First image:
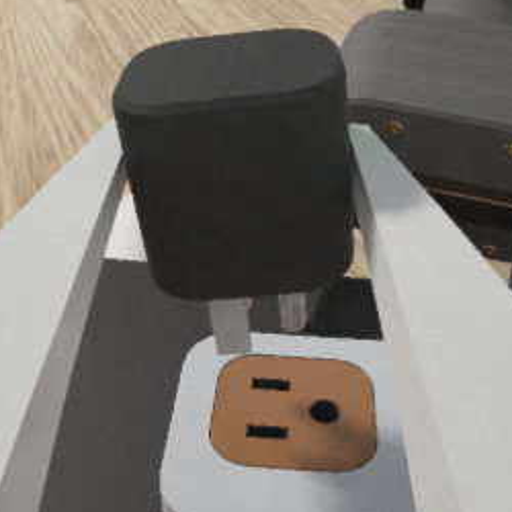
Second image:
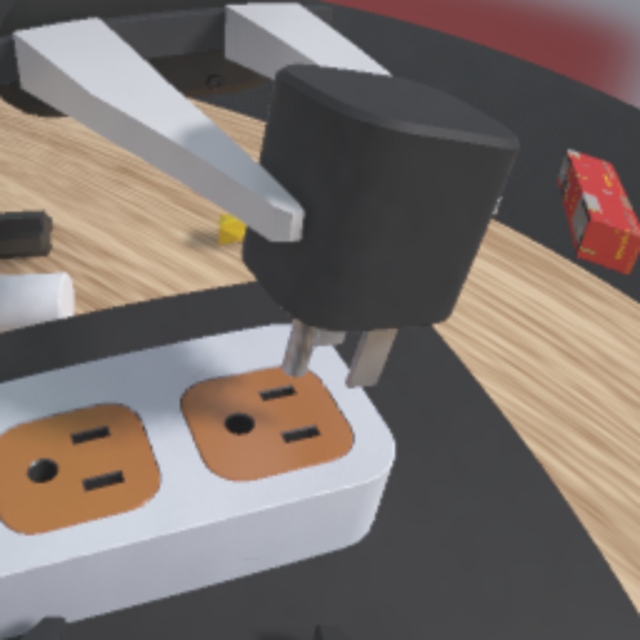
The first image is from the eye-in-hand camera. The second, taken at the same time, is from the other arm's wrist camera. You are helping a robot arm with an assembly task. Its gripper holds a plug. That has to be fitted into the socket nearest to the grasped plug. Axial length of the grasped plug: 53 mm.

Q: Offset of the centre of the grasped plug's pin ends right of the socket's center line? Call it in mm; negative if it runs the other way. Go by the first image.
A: -7.7

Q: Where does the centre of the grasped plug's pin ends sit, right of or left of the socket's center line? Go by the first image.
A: left

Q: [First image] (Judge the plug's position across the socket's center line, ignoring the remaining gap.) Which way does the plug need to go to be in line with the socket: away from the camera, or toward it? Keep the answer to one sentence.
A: It needs to go toward the camera.
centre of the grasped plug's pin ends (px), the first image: (262,327)
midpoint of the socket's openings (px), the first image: (295,409)
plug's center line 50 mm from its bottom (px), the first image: (230,80)
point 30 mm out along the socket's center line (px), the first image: (308,296)
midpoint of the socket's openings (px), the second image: (266,417)
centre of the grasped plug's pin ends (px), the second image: (320,367)
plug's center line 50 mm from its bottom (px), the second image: (397,114)
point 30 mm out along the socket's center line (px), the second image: (276,299)
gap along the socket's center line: 16.8 mm
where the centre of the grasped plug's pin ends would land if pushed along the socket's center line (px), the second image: (310,428)
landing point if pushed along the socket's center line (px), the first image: (259,386)

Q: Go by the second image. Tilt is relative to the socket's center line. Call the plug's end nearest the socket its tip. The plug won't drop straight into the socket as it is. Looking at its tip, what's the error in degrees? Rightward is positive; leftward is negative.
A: -7°

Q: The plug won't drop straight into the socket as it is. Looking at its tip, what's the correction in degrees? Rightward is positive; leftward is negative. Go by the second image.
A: +7°
